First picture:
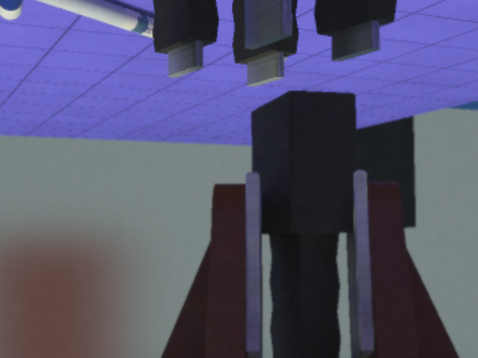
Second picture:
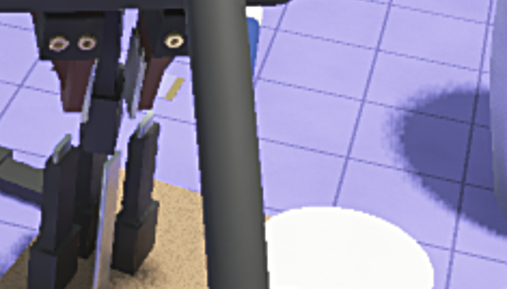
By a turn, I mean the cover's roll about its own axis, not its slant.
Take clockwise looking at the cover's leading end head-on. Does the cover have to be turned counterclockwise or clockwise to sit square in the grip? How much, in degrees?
clockwise, 18 degrees
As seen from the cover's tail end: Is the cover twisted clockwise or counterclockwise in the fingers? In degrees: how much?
clockwise, 18 degrees
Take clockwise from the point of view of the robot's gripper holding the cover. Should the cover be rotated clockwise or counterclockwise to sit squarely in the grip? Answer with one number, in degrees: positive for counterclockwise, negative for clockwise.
+18
